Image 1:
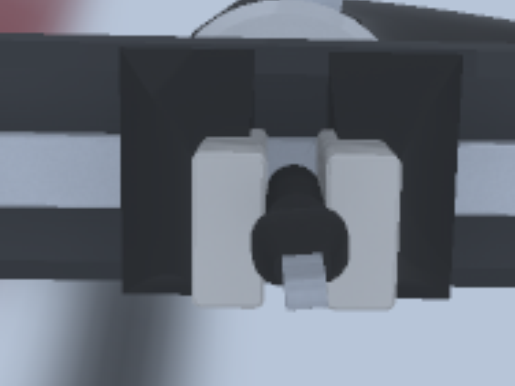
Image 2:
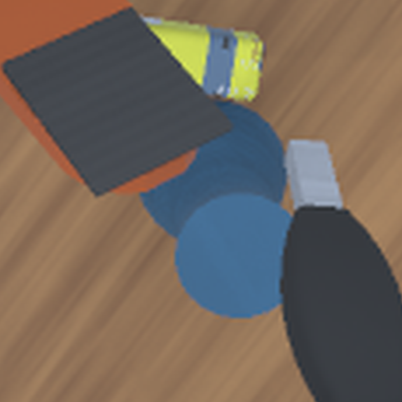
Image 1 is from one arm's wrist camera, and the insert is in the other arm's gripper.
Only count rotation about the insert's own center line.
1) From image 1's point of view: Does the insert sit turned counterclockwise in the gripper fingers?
yes
